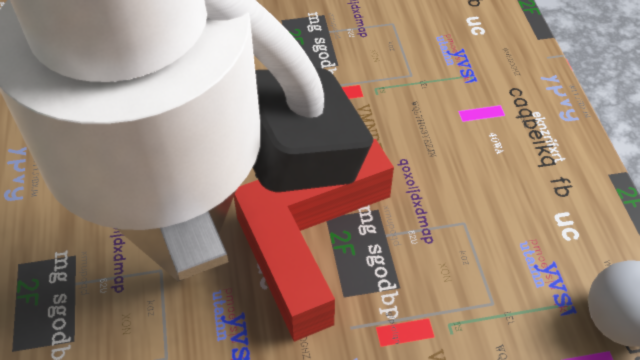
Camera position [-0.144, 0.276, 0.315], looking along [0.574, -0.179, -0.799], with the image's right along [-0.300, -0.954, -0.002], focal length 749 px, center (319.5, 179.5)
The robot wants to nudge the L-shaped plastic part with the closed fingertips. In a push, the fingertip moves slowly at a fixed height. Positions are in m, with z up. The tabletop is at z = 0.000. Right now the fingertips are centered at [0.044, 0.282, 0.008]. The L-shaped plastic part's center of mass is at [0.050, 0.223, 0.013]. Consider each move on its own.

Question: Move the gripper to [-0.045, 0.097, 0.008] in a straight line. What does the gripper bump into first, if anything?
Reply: The L-shaped plastic part

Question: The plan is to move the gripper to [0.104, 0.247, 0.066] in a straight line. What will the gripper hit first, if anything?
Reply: Nothing

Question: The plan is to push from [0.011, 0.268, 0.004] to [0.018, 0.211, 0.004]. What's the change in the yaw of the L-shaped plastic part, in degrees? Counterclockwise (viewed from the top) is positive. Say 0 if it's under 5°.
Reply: 41

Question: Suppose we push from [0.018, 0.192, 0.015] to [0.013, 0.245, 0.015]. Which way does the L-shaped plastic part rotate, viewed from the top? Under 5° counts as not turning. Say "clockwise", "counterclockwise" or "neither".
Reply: clockwise

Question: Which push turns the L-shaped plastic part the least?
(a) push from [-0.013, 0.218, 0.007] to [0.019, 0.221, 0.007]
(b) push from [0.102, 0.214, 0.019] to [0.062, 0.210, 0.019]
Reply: (a)

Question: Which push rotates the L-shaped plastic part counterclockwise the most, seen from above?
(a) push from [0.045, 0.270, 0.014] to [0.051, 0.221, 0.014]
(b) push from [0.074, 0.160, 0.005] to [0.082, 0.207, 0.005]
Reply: (b)

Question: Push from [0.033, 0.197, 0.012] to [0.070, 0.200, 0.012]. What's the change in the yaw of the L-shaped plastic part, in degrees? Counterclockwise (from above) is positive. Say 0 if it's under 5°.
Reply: 19

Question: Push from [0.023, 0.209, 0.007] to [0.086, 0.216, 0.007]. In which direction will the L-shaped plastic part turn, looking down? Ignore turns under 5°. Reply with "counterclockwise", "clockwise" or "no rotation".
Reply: counterclockwise

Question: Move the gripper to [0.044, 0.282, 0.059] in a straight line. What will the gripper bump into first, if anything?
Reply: Nothing
